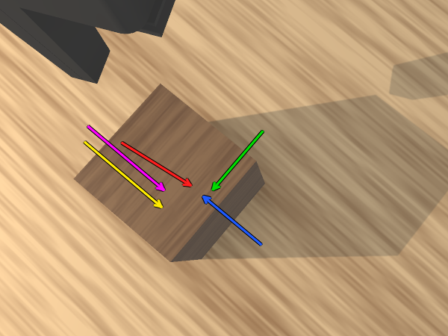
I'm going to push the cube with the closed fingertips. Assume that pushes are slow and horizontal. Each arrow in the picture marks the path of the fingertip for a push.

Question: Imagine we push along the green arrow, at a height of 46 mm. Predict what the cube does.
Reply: It slides, and turns clockwise by about 25° (seen from above).
